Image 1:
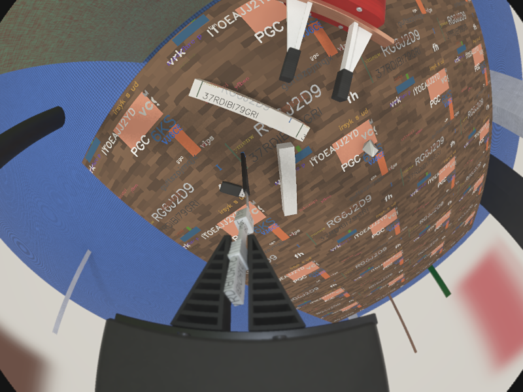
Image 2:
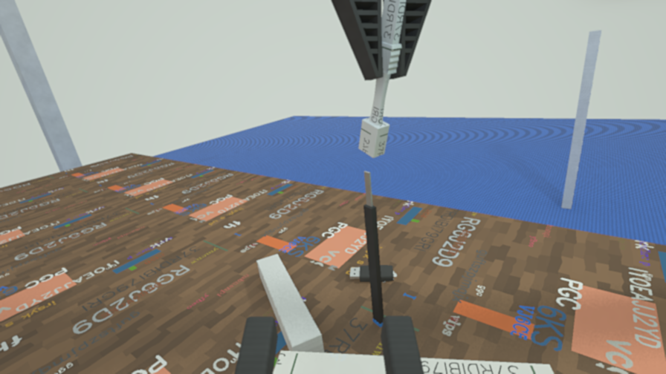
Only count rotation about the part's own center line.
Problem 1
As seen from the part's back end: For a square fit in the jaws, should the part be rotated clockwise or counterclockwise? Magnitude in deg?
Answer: clockwise, 20°
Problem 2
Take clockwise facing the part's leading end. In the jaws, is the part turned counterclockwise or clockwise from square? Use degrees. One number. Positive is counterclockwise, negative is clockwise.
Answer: -20
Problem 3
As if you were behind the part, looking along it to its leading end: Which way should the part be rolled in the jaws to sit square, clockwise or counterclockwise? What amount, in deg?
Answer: clockwise, 20°
